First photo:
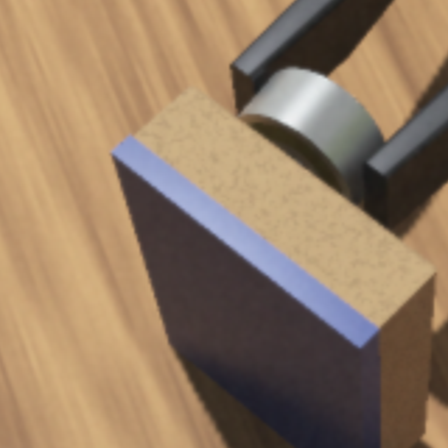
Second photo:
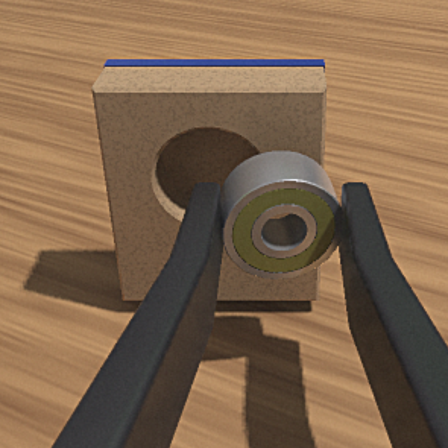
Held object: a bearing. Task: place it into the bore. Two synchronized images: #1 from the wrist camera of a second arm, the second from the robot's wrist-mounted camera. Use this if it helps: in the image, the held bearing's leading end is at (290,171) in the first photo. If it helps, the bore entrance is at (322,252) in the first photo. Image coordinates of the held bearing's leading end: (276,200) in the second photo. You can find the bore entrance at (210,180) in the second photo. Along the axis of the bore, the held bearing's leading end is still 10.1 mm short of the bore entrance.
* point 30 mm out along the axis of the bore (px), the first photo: (420,158)
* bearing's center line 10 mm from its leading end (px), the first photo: (317,138)
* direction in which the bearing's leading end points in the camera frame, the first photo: [-0.56, 0.76, -0.32]
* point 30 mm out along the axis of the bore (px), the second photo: (198,243)
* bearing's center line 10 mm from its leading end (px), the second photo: (281,222)
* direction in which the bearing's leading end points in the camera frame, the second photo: [-0.15, -0.51, 0.85]
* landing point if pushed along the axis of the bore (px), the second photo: (276,181)
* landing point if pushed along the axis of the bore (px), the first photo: (256,202)
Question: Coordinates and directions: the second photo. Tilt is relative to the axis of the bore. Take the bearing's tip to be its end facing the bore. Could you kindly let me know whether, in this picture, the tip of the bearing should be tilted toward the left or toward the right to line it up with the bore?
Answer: The tip should be tilted toward the right.
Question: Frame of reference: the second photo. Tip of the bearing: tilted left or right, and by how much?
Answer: Left by 9°
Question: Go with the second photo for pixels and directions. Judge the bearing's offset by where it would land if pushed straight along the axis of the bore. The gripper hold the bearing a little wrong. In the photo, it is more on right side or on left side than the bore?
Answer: Right side
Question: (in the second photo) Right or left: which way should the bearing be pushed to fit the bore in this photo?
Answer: It should be pushed to the left.
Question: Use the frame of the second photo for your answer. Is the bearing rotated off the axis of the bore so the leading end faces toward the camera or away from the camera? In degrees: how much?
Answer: toward, 1 degree
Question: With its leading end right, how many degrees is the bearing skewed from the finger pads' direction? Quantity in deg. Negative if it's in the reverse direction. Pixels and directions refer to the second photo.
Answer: -8
